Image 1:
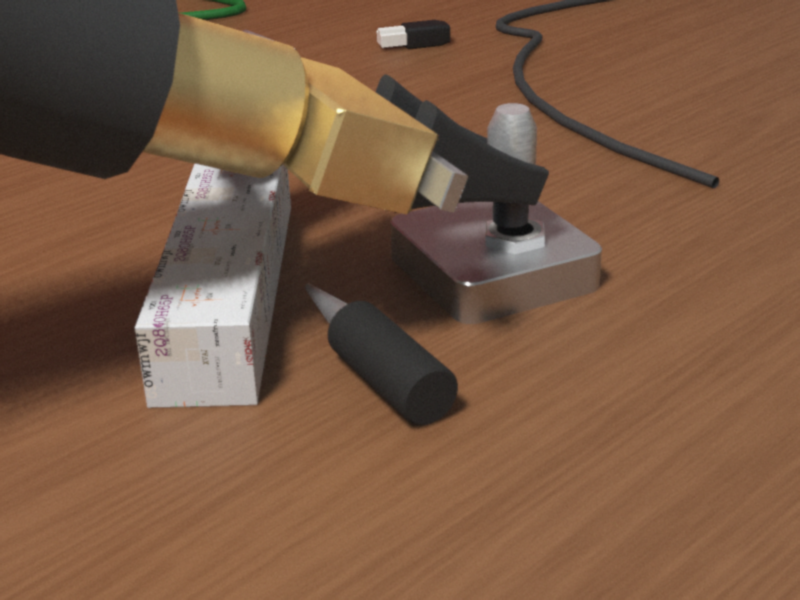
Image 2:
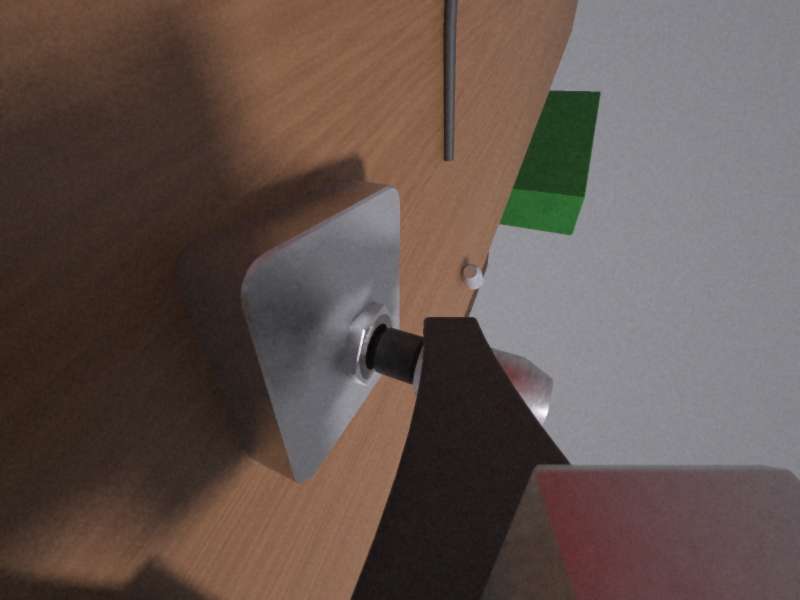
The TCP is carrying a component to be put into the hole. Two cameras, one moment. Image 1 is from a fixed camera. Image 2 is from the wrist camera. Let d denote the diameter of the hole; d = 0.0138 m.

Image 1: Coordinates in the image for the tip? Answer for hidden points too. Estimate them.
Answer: x=510, y=224
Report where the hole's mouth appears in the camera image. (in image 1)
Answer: x=515, y=228
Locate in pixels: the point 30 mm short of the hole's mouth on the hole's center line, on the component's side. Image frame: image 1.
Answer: x=516, y=152
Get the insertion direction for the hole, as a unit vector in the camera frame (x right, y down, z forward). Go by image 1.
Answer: [0.03, 0.87, 0.49]
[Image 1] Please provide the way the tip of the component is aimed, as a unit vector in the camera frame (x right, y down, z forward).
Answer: [0.03, 0.87, 0.49]
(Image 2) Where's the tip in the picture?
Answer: x=379, y=348
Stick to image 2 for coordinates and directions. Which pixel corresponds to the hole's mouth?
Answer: x=377, y=346
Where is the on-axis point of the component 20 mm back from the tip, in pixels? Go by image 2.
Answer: x=446, y=369
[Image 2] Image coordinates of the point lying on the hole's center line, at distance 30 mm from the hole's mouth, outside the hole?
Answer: x=480, y=379
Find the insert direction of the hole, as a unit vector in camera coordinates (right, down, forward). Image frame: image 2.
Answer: [-0.91, -0.23, 0.34]
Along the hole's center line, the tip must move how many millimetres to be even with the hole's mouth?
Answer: 1.4 mm
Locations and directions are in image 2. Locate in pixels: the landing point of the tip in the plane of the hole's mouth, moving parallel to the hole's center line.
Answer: x=374, y=346
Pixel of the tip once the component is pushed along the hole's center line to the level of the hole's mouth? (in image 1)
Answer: x=510, y=228
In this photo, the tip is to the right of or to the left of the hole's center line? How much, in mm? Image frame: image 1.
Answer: left, 1.7 mm
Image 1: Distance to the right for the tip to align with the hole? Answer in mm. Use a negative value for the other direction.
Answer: 1.7
